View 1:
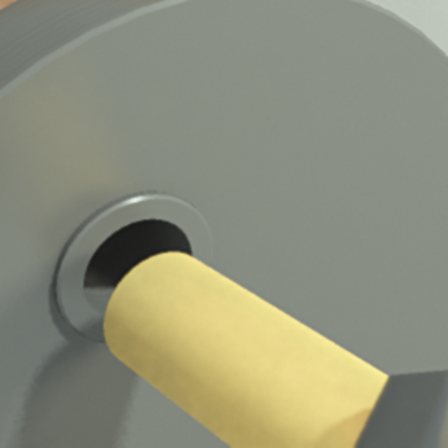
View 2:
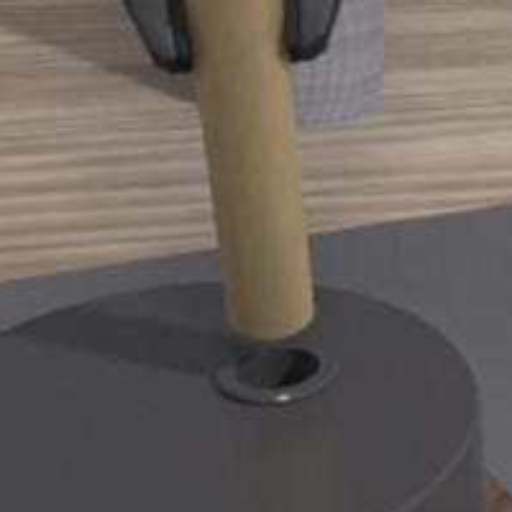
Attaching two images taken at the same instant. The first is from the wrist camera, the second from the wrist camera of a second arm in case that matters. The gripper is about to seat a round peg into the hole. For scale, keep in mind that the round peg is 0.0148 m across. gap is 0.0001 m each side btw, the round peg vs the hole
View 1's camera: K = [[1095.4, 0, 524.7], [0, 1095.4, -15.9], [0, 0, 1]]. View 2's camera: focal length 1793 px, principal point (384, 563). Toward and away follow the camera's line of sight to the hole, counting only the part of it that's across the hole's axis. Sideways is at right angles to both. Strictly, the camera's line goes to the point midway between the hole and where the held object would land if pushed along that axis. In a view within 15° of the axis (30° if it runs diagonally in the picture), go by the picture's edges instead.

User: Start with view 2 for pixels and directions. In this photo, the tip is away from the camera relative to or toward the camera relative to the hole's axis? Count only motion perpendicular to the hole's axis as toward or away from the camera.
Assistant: Away
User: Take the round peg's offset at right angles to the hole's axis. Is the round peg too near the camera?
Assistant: No
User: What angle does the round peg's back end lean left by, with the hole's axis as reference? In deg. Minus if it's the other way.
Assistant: -0.6
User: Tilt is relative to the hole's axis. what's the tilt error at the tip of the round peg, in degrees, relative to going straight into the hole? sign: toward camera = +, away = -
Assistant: -7.9°
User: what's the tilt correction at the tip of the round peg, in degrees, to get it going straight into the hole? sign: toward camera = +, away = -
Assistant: +7.9°
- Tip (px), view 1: (158, 308)
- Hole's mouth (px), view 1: (139, 270)
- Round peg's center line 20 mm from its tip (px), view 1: (247, 370)
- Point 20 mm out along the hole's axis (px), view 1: (203, 340)
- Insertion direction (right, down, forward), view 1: [-0.65, -0.24, 0.72]
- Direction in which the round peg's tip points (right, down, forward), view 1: [-0.74, -0.17, 0.65]
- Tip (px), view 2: (270, 314)
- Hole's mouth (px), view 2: (276, 367)
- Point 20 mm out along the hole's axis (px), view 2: (263, 262)
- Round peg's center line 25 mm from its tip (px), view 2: (255, 186)
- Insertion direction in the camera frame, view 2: [0.08, 0.82, 0.57]
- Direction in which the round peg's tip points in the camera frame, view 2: [0.06, 0.74, 0.67]
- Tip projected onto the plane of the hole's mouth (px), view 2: (277, 364)
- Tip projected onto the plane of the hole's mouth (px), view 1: (129, 276)
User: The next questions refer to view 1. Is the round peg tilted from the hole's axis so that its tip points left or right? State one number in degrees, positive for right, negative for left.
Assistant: -7.8
